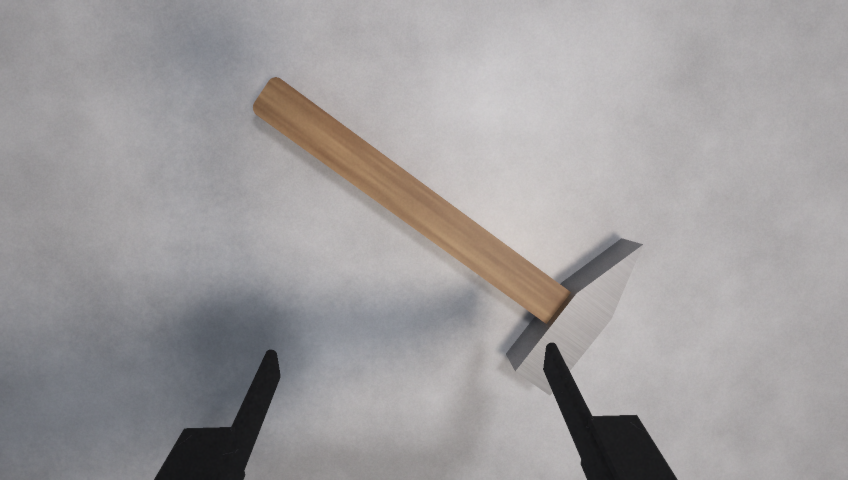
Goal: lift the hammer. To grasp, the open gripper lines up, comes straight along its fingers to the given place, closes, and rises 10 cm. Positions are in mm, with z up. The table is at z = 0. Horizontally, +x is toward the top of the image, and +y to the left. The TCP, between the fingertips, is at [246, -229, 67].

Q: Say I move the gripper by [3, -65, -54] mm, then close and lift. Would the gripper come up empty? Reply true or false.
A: false

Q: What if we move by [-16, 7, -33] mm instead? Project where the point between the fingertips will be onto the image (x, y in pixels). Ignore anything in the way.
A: [397, 366]

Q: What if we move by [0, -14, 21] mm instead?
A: [454, 387]

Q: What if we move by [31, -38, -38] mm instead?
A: [496, 260]
